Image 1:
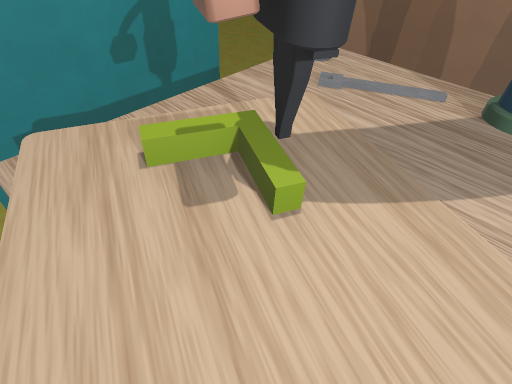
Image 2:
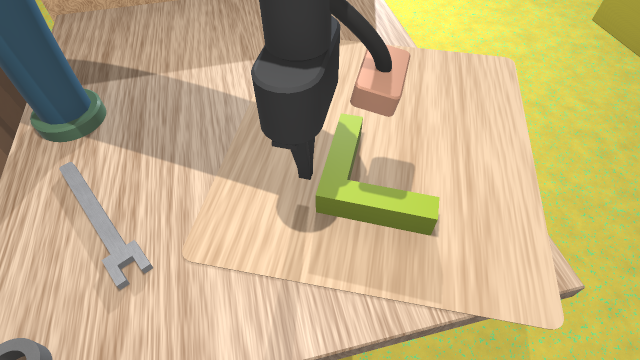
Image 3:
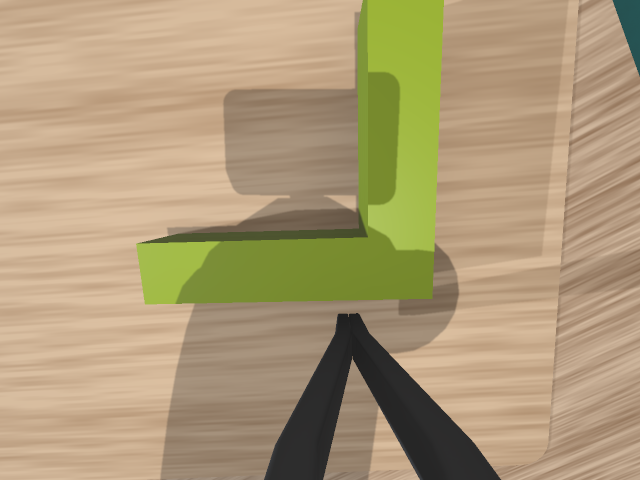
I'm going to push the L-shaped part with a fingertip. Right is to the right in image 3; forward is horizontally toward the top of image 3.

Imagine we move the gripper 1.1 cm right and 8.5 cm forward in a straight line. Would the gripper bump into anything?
Yes
